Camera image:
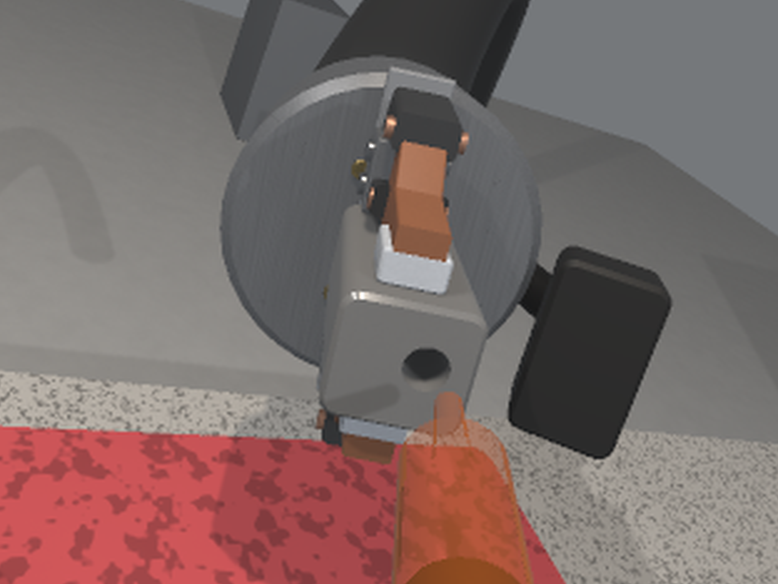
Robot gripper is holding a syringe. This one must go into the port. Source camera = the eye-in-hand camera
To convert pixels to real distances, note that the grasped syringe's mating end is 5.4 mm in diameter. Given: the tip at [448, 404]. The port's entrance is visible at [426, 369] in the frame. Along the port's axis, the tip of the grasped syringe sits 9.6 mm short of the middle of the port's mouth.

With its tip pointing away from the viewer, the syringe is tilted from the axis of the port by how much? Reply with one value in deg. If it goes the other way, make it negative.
4
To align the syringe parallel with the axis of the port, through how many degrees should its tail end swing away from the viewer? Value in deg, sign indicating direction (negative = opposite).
4
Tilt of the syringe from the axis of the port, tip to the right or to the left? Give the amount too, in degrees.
Right, 4°
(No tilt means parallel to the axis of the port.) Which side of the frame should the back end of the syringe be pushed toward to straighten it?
Right
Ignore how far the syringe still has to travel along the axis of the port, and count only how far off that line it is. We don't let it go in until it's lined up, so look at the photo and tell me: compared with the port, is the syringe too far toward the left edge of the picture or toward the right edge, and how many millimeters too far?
Toward the right edge, 2.3 mm
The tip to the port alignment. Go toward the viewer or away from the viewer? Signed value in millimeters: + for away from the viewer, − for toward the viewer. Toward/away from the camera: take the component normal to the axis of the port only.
-1.4
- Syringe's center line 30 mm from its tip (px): [457, 527]
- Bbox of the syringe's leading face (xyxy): [434, 391, 462, 416]
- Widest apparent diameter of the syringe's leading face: 28 px
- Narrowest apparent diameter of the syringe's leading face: 25 px
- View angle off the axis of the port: 29°
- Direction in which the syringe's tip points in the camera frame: [0.11, -0.24, 0.96]
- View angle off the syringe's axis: 28°
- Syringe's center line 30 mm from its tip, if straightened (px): [480, 539]
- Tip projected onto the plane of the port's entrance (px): [441, 374]
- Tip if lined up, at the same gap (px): [432, 399]
